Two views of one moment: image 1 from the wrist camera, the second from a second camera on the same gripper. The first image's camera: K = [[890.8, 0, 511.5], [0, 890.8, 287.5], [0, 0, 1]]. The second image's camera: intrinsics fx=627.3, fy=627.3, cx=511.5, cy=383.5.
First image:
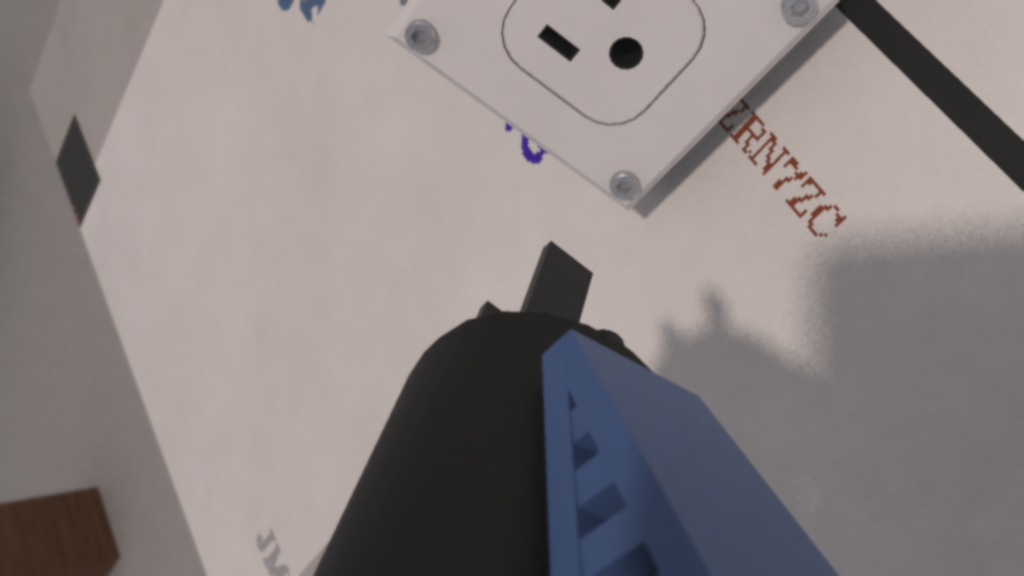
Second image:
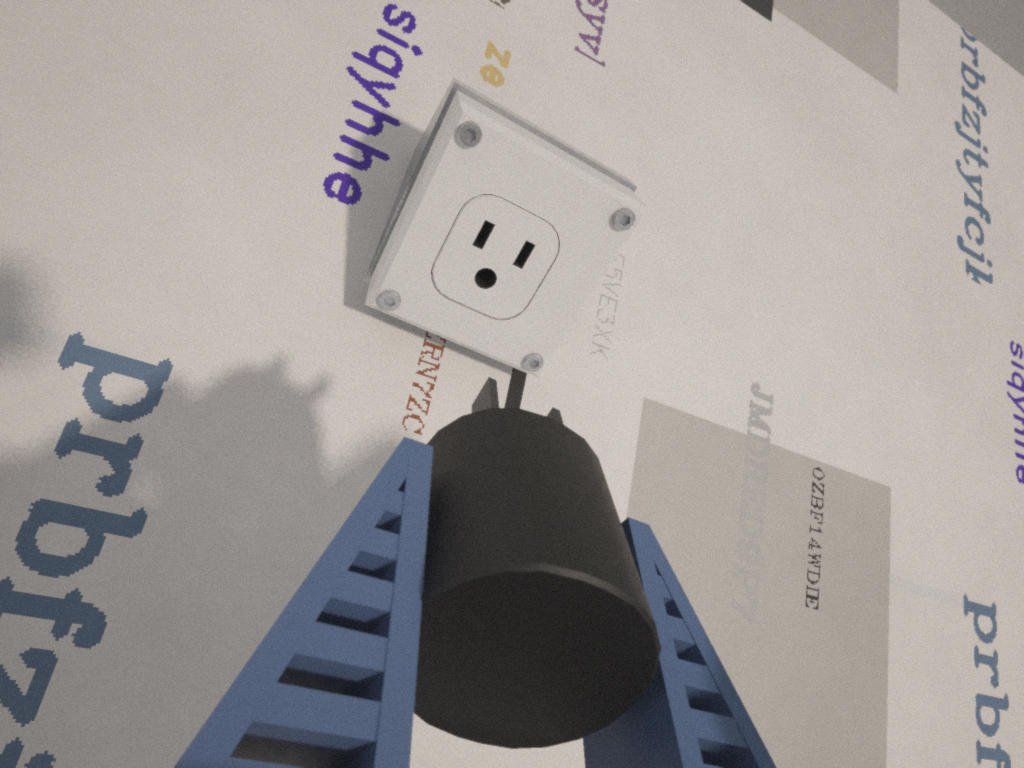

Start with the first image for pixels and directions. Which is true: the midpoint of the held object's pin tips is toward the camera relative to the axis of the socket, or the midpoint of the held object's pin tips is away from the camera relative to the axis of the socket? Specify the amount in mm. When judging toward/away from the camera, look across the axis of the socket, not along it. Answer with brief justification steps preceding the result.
The first image: leading end at x=568, y=313, socket at x=601, y=34
The second image: leading end at x=501, y=429, socket at x=495, y=260
Let g be the gap along the axis, d the offset away from the first image's camera, and s the offset to the right in the first image
s ≈ 1.8 mm
In the first image it looks 32.4 mm out along the axis: 0.36 g + 0.93 d - 0.01 s = 32.4
In the second image it looks 28.8 mm out along the axis: 0.37 g - 0.16 d + 0.92 s = 28.8
Solving: g = 75.8 mm, d = 5.5 mm
Final answer: away, 5.5 mm

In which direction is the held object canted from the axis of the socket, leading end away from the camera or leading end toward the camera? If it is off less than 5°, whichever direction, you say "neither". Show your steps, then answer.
If it were straight, the held object would be seen about 39° from end-on
It's seen about 41° from end-on
Its tail end leans 41 - 39 = 2° away from the camera, so its leading end points toward the camera
Final answer: neither

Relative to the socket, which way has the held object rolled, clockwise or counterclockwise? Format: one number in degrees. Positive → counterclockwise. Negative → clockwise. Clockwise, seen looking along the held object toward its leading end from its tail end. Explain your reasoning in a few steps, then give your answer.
Across its leading end, its midline runs from x=515, y=273 to x=620, y=352
Matched to the socket, that would run from x=514, y=274 to x=621, y=351
So it's rolled about 1° clockwise
Final answer: -1

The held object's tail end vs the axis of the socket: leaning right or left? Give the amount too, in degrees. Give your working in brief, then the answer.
Leading end at x=568, y=313
30 mm back along its center line: x=509, y=512
If it were straight, that would be at x=538, y=511
The difference has a component of 28.9 px left
At about 10.65 px/mm, that's 28.9 / 10.65 = 2.7 mm
Its tail end leans asin(2.7 / 30) = 5° that way, so its leading end points right
Final answer: left, 5°
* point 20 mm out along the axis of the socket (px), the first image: x=593, y=78
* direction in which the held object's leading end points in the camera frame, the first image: [0.24, -0.60, 0.76]
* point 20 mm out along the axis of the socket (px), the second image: x=501, y=289
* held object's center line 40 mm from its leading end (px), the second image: x=519, y=600
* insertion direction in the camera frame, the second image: [-0.10, -0.53, 0.84]
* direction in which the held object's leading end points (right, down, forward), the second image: [-0.07, -0.45, 0.89]
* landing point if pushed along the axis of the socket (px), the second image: x=476, y=268
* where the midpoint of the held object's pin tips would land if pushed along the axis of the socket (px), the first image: x=606, y=62

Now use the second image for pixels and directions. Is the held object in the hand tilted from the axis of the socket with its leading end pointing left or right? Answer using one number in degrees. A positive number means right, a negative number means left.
1

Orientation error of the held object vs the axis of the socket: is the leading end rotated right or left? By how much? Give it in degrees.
right, 1°
